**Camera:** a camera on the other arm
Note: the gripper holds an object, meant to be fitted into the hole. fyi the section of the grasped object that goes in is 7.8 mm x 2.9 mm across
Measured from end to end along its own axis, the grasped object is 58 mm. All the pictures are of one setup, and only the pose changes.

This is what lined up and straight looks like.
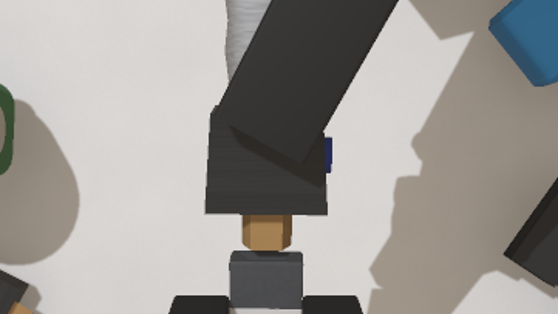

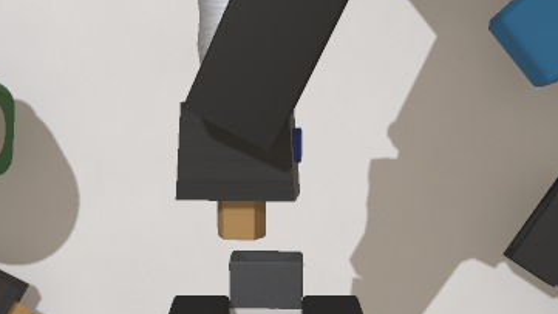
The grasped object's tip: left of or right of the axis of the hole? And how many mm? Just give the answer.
Left, 4.2 mm
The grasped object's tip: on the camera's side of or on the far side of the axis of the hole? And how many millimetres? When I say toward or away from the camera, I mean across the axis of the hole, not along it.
Far side, 2.9 mm
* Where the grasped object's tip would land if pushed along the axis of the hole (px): [240, 250]
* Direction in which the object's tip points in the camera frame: [0.00, 0.95, 0.30]

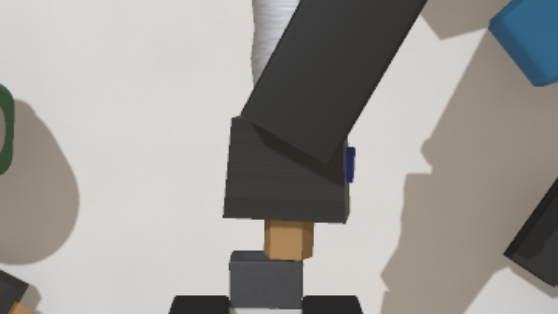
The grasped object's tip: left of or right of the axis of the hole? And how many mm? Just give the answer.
Right, 3.2 mm
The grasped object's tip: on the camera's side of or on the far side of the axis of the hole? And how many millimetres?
Camera's side, 1.5 mm
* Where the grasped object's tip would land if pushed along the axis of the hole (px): [286, 259]
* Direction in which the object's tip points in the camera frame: [-0.02, 0.95, 0.31]
